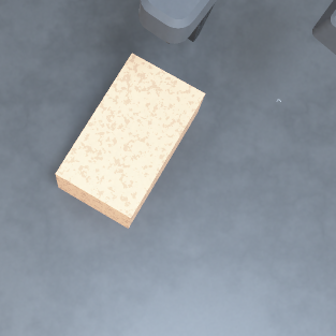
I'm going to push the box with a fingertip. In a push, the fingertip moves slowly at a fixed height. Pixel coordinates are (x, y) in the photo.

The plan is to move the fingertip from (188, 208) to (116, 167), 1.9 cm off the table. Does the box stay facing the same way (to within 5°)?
No
